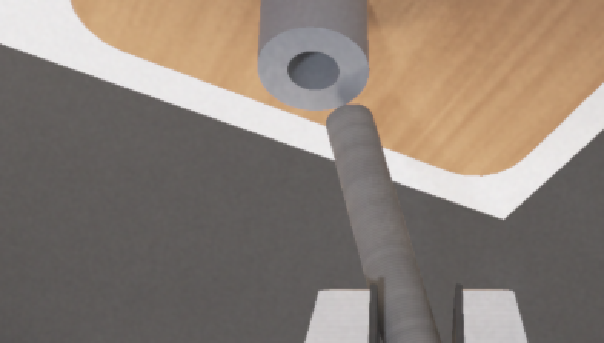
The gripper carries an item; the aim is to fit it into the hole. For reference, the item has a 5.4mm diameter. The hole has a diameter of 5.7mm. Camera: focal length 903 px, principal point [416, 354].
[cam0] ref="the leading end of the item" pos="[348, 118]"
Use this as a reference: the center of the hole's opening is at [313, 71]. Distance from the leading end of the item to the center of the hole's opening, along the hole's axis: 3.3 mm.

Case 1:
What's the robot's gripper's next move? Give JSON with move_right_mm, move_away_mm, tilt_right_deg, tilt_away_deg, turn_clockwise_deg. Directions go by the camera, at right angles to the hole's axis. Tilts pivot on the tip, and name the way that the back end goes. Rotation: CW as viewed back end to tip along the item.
{"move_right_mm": -3.8, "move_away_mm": -3.8, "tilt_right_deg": -11, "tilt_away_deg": 3, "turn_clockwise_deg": 0}
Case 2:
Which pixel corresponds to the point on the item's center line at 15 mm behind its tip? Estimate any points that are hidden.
[377, 222]
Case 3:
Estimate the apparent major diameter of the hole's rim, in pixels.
52
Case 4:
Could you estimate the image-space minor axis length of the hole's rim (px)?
39
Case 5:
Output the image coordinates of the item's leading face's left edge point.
[329, 121]
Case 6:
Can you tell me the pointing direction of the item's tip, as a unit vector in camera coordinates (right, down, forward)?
[-0.24, -0.84, 0.49]
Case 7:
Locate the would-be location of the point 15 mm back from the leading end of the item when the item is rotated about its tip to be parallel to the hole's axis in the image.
[349, 228]
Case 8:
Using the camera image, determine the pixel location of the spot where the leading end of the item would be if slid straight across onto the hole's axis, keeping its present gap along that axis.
[313, 93]
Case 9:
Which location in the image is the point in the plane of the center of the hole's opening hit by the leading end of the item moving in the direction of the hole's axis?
[348, 97]
